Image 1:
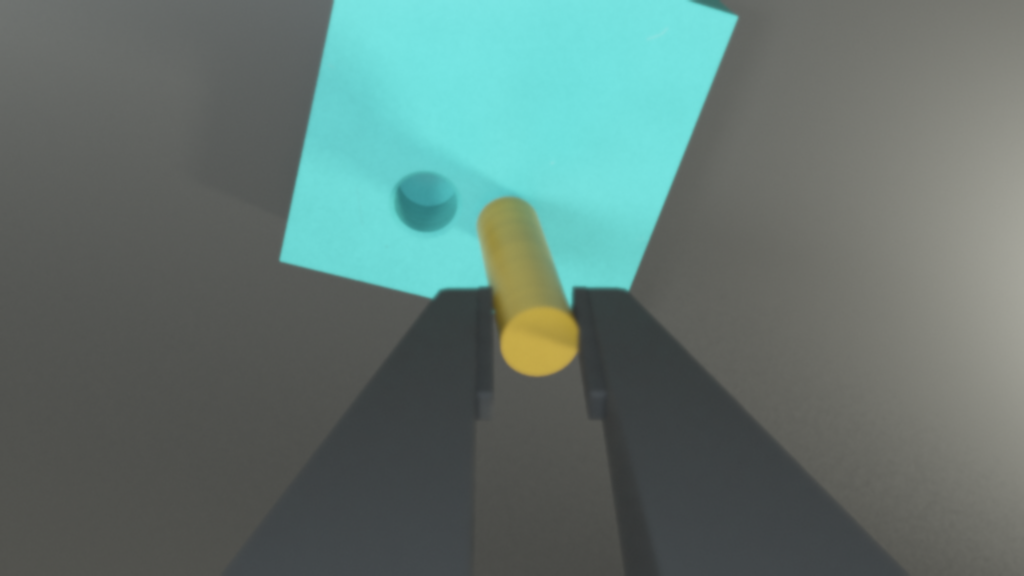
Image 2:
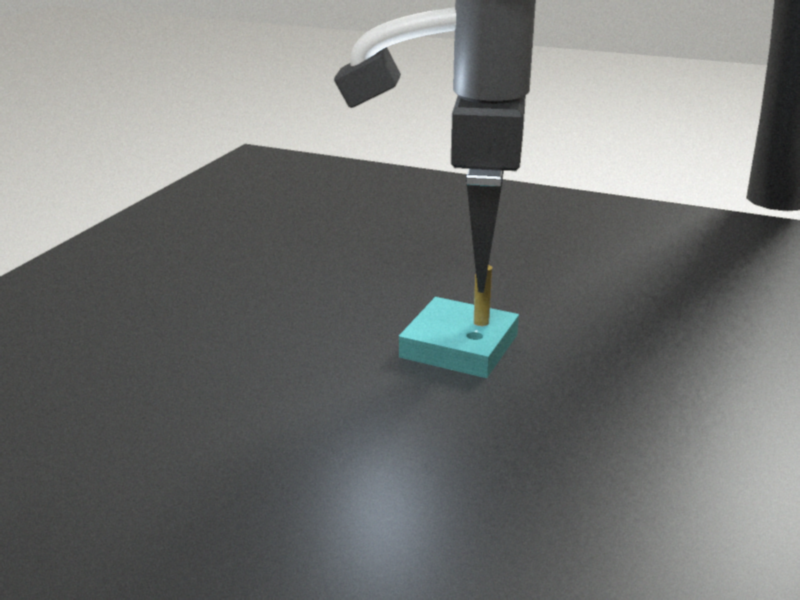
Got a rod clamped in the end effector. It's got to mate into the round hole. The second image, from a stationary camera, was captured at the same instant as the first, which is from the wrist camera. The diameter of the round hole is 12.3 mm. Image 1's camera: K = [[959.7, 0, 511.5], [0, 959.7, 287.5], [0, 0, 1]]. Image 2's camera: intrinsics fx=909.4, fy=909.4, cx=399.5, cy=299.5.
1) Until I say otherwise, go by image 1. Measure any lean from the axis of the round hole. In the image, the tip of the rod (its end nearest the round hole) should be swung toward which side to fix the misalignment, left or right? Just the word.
right

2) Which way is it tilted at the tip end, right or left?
left

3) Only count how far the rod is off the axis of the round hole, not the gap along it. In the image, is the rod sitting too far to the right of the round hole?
Yes

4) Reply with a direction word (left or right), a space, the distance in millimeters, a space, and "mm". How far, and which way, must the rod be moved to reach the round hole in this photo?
left 15.8 mm

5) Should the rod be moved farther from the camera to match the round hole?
No

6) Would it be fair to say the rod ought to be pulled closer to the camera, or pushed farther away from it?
pulled
